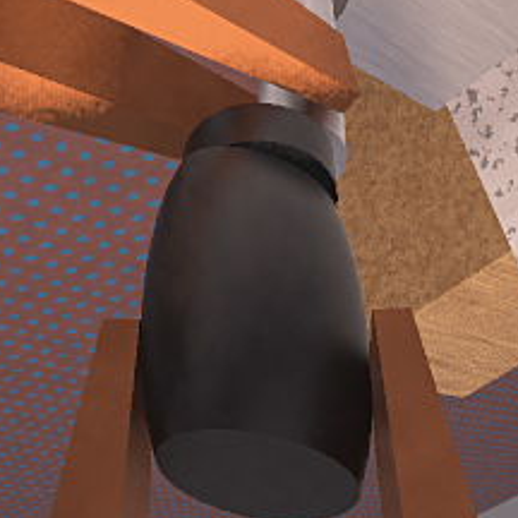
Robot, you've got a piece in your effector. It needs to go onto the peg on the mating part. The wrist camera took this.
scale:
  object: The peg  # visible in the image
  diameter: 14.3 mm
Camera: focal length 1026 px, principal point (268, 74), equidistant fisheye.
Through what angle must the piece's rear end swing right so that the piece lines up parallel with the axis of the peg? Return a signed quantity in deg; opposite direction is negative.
-1
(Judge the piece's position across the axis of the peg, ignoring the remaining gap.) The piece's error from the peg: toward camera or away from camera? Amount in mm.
Toward camera, 2.6 mm.
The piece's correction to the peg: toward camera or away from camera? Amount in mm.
Away from camera, 2.6 mm.
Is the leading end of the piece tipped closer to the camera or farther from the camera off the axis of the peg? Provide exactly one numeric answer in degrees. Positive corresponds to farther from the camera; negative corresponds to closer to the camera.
0
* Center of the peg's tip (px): (301, 158)
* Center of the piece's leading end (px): (258, 161)
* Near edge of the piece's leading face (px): (256, 101)
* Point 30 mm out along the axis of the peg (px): (307, 302)
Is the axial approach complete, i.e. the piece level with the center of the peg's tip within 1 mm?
No
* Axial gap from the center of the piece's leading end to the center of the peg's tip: 3.6 mm
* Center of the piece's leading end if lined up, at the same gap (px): (302, 173)
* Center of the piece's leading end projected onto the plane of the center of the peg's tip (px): (258, 146)
